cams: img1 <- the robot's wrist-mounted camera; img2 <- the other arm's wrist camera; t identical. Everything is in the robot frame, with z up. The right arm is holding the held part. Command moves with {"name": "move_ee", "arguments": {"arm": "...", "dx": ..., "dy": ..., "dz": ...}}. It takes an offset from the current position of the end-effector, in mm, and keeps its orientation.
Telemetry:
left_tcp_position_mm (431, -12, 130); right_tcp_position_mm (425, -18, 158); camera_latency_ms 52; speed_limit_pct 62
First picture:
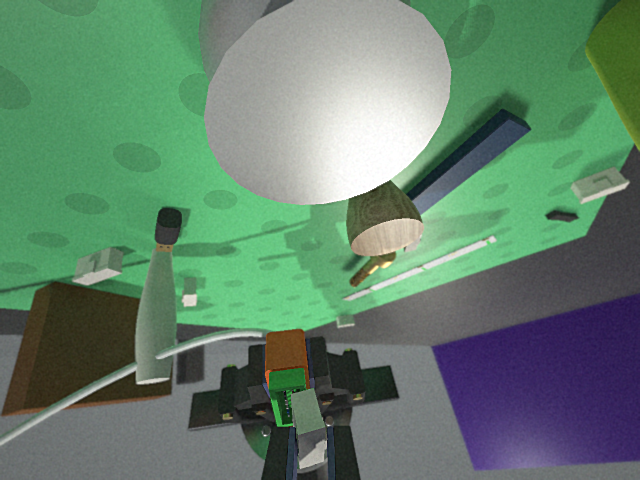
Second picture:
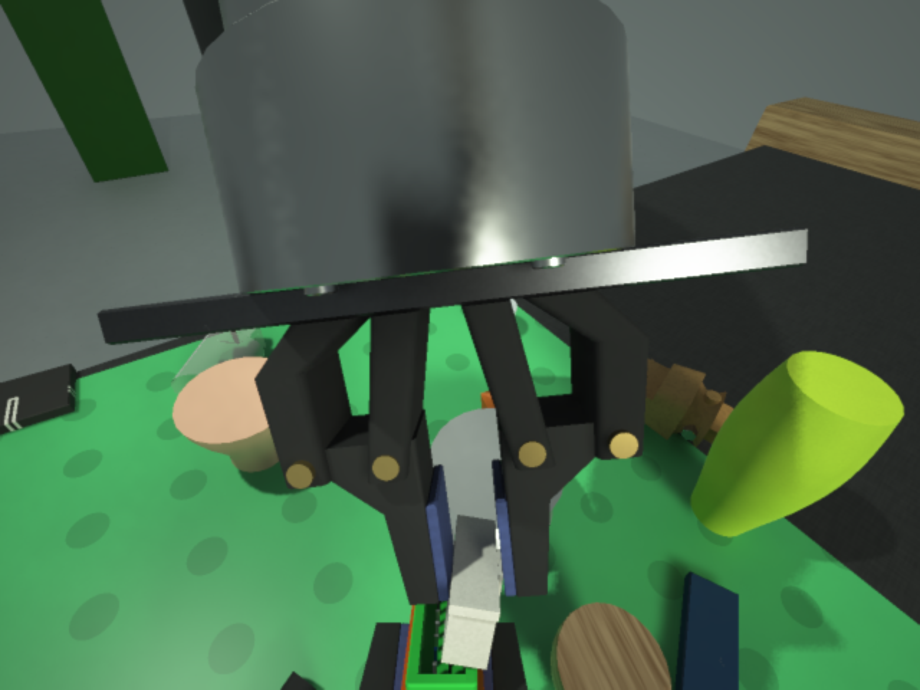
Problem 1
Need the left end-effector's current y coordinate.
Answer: -12
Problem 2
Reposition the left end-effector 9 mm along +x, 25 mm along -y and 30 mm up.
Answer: {"name": "move_ee", "arguments": {"arm": "left", "dx": 9, "dy": -25, "dz": 30}}
